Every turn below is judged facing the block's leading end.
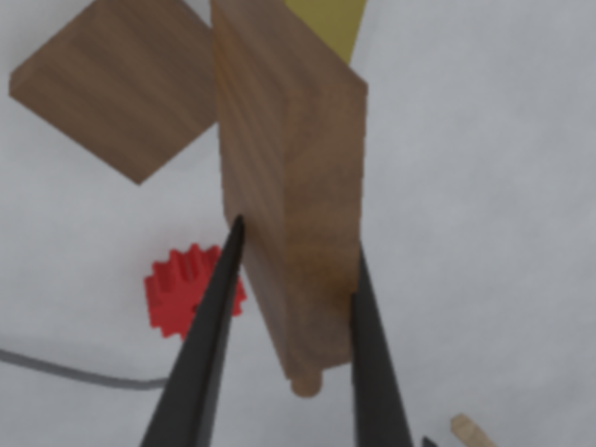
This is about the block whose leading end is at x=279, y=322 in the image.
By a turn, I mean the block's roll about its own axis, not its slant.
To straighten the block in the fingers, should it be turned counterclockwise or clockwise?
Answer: counterclockwise
